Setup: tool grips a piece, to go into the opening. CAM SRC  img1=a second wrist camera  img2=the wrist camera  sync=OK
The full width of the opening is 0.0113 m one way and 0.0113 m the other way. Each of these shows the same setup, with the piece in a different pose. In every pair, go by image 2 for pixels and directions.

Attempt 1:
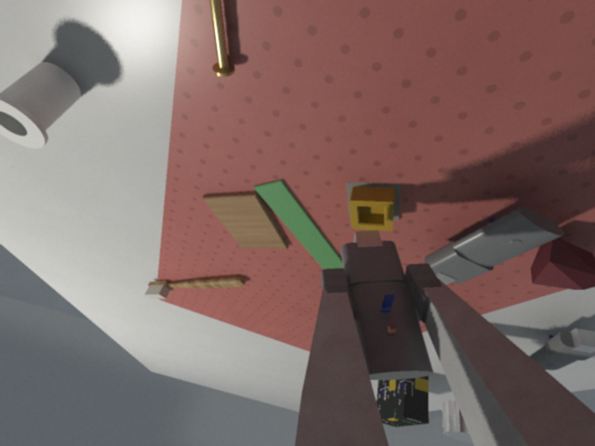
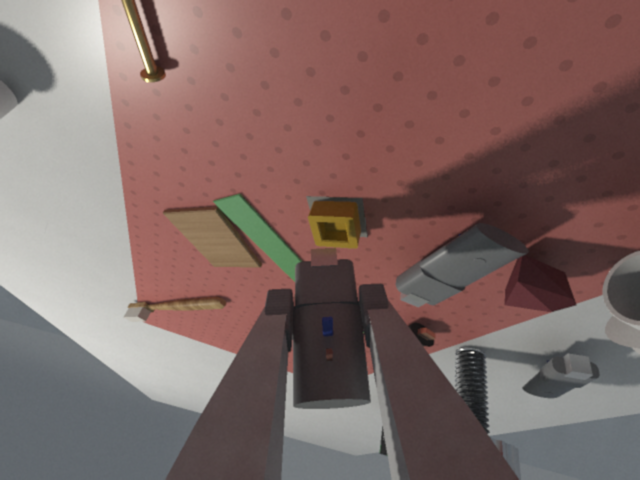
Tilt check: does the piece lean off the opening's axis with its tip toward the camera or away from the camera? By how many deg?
away, 6 deg
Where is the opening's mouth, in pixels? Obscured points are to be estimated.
(333,232)
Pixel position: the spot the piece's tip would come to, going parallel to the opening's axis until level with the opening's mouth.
(330,234)
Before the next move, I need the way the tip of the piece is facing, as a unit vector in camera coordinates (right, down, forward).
[-0.04, -0.72, 0.69]
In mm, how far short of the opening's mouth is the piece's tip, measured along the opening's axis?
12.0 mm

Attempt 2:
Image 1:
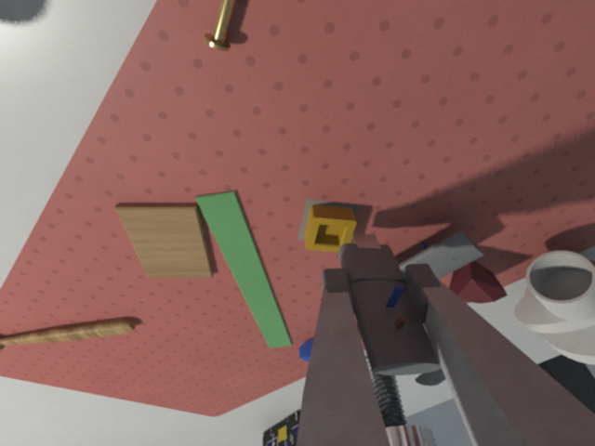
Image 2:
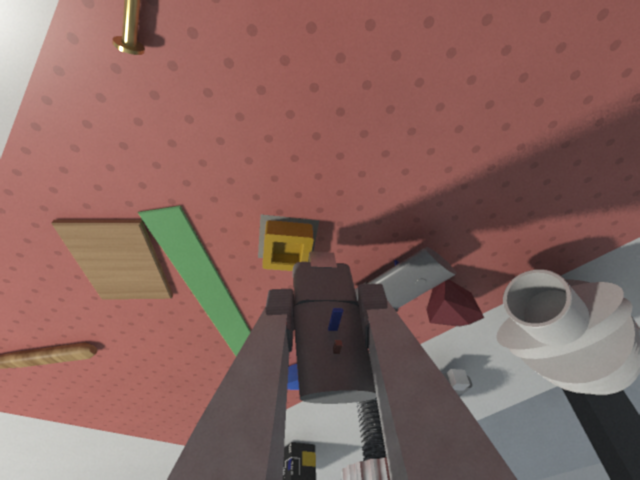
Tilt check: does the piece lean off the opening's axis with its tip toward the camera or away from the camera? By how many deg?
away, 1 deg
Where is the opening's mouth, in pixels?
(287,254)
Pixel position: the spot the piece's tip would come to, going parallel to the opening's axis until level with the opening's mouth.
(319,255)
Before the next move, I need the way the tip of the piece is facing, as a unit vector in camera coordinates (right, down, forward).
[-0.11, -0.63, 0.77]
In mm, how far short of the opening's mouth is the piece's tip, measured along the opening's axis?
2.9 mm

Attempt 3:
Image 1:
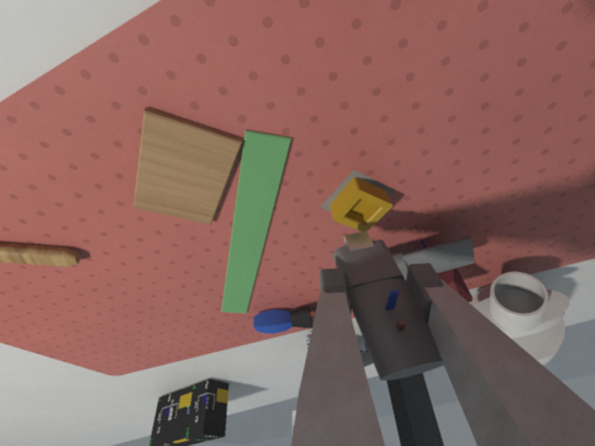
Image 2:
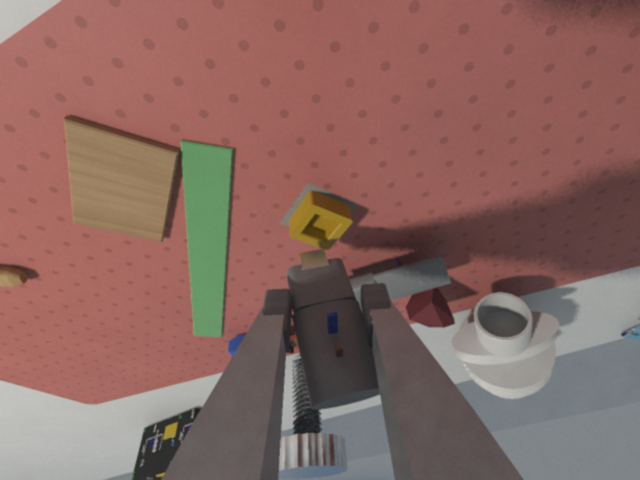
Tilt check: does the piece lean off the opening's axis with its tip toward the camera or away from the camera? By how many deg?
away, 2 deg
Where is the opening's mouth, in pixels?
(320,229)
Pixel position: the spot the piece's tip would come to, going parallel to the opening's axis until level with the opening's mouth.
(310,245)
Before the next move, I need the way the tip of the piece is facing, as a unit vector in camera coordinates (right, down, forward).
[-0.21, -0.67, 0.71]
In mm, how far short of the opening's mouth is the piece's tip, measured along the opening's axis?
7.8 mm

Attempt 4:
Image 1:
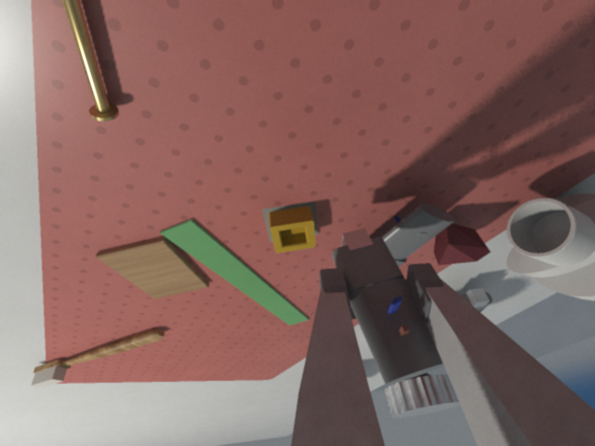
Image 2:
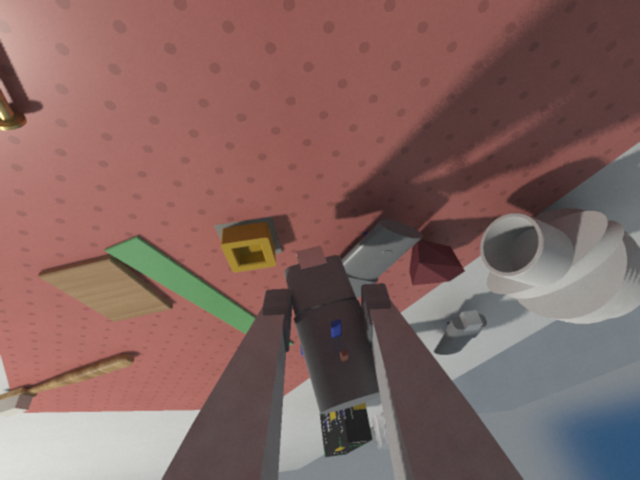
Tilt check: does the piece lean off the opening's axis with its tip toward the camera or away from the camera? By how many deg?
toward, 2 deg
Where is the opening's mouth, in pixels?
(249,255)
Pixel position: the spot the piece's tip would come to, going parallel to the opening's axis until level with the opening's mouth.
(307,240)
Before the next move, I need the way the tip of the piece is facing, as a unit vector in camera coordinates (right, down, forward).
[-0.28, -0.74, 0.61]
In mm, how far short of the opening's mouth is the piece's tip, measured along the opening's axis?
7.8 mm
